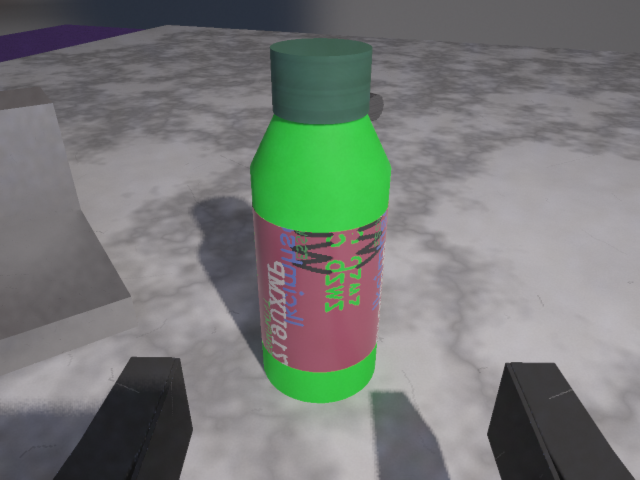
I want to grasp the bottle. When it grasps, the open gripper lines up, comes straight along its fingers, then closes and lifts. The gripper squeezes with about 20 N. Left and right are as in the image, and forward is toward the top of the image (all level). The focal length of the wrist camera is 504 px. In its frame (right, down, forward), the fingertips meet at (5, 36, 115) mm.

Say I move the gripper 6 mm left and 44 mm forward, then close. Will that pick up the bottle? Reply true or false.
false

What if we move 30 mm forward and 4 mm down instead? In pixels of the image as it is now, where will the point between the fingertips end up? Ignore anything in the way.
(336, 326)

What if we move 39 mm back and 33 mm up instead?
(358, 452)
